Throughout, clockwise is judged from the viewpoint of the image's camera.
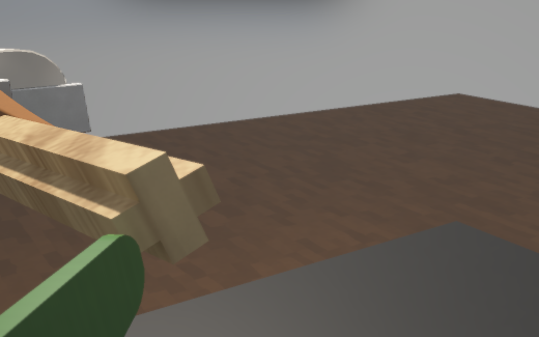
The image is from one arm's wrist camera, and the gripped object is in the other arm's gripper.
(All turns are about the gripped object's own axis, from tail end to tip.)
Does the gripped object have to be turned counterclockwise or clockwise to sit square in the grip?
Clockwise
